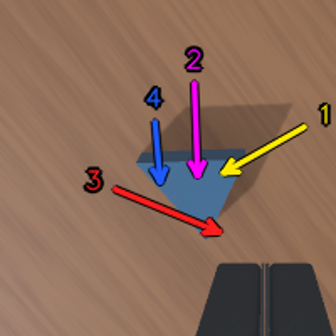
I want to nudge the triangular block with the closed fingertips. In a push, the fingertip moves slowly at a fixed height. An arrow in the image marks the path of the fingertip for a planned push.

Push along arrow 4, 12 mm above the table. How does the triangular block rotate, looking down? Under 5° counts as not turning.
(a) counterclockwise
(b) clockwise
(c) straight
a
